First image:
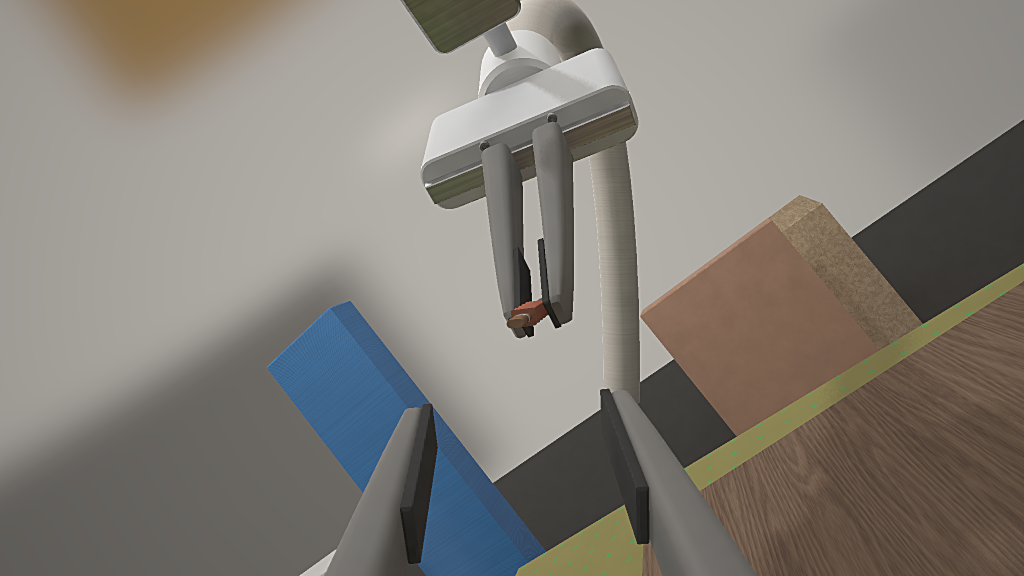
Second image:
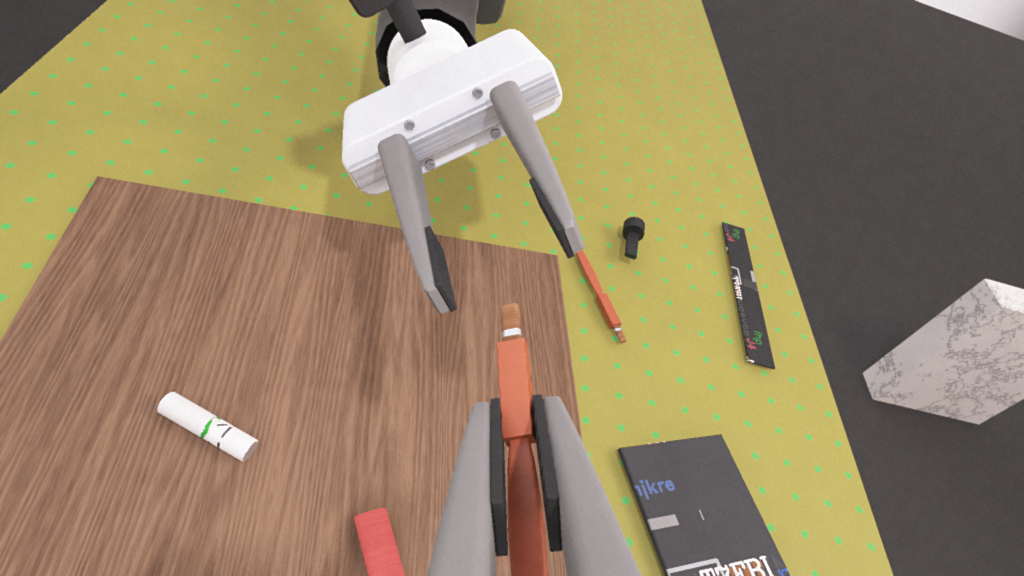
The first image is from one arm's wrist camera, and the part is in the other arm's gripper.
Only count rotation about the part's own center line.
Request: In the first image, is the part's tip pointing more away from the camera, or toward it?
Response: Toward
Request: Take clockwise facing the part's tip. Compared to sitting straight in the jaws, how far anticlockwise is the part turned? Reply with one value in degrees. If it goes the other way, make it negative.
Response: -11
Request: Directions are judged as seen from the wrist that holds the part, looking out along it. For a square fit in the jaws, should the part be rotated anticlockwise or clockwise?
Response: Clockwise
